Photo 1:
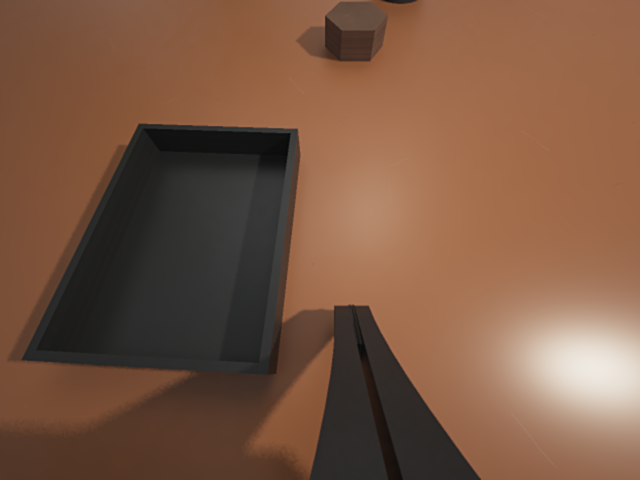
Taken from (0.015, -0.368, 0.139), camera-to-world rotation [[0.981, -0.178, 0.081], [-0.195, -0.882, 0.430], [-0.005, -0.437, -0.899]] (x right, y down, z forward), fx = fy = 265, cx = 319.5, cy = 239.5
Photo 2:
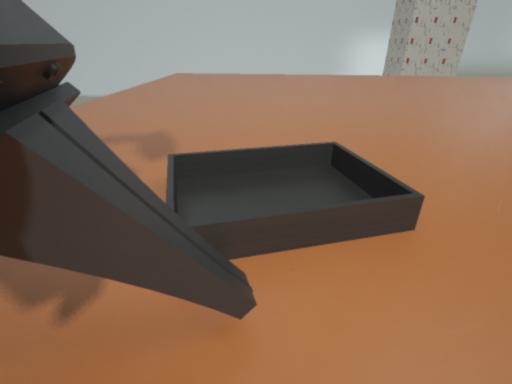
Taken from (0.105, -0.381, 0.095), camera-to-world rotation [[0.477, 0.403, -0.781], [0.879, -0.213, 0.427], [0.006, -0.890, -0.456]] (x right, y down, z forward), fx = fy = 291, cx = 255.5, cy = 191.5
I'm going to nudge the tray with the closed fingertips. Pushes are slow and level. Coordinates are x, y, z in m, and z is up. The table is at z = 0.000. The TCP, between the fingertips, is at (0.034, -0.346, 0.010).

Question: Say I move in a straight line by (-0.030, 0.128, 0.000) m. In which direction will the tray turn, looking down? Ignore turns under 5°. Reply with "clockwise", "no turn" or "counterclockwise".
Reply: counterclockwise

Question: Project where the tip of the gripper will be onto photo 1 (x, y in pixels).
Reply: (261, 131)

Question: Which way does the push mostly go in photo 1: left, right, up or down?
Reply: up
